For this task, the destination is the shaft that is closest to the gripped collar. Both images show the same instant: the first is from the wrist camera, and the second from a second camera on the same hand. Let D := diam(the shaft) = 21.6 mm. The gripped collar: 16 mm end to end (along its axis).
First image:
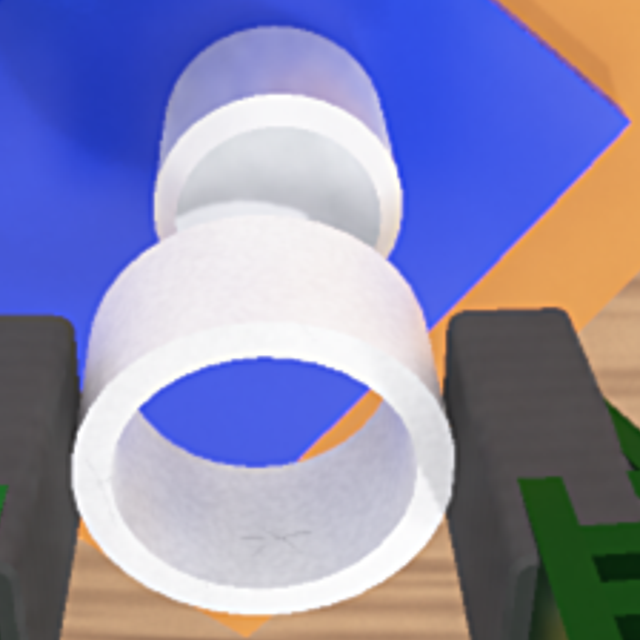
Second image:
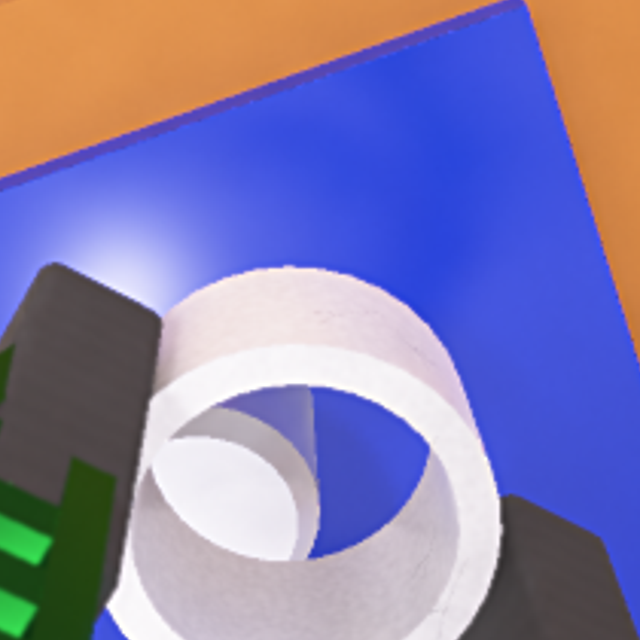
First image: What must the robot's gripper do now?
Swing the gripped collar's back end 3° towards the camera, pivoting on its leading end. Shift the gripped collar 2.1 mm right and 12.8 mm towards the camera. Then guide it straight on.
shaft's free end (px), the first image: x=278, y=221
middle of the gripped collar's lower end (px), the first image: x=259, y=362
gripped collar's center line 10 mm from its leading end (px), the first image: x=262, y=432
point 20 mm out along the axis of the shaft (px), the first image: x=285, y=344
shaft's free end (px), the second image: x=197, y=525
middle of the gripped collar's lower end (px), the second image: x=289, y=434
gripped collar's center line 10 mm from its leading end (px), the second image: x=292, y=493
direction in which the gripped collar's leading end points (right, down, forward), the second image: [-0.02, -0.27, 0.96]
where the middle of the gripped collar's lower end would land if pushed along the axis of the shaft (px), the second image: x=288, y=421
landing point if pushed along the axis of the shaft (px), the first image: x=258, y=349
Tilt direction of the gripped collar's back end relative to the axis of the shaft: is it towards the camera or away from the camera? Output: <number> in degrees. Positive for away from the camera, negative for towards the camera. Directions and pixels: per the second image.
-3
